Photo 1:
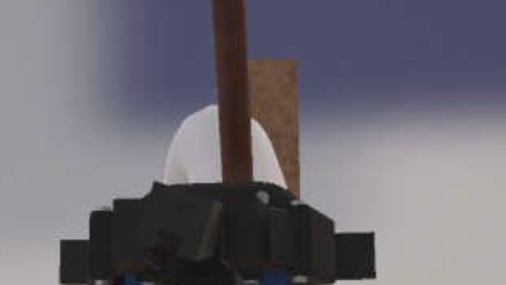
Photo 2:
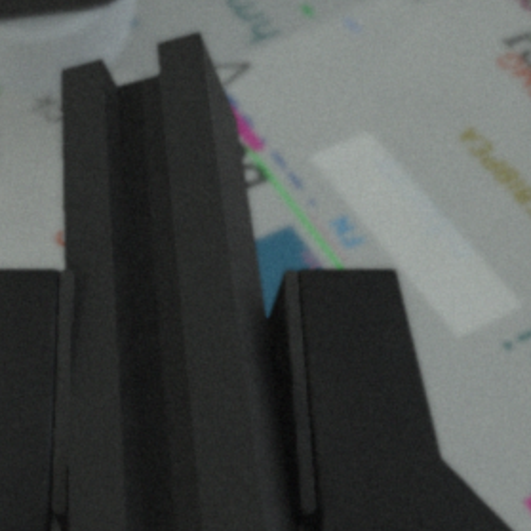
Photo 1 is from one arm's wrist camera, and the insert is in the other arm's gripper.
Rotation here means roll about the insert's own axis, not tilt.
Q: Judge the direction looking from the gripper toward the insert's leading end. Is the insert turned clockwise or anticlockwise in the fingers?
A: anticlockwise
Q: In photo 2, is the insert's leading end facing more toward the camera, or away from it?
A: away
